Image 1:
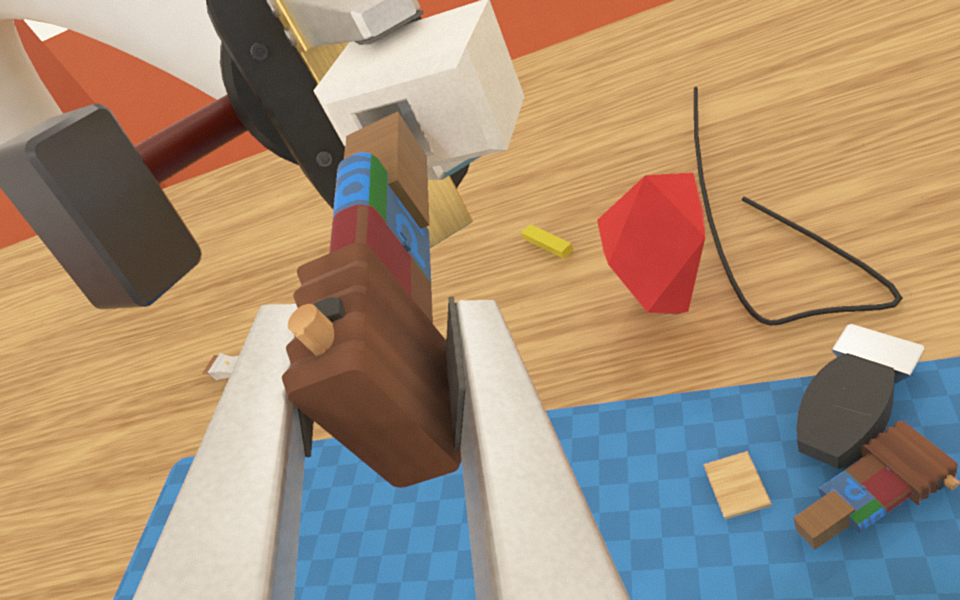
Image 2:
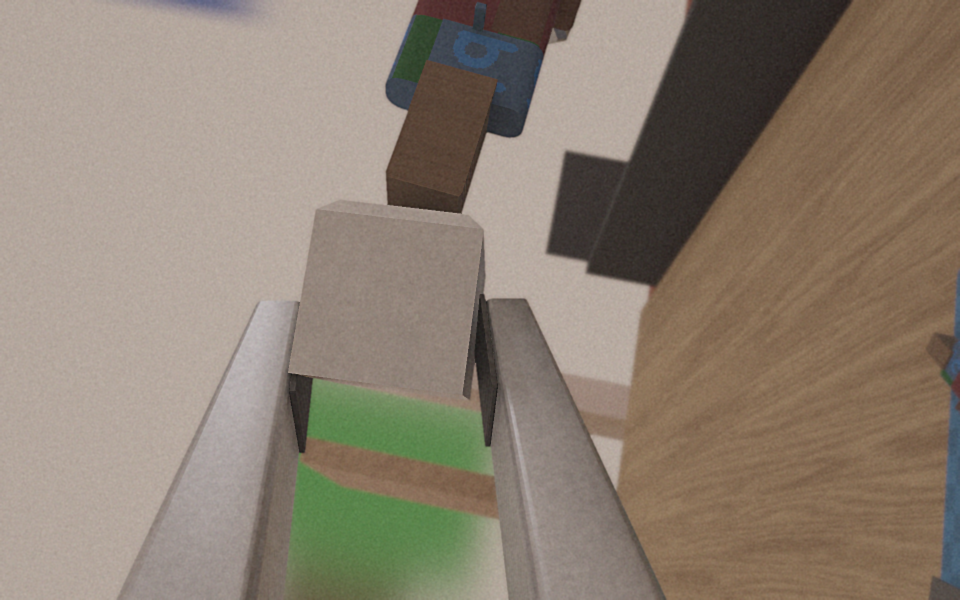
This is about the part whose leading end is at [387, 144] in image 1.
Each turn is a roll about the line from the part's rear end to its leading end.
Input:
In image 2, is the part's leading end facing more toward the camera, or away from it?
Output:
toward

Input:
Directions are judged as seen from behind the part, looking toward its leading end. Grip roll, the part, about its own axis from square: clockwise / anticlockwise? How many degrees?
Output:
anticlockwise, 30 degrees
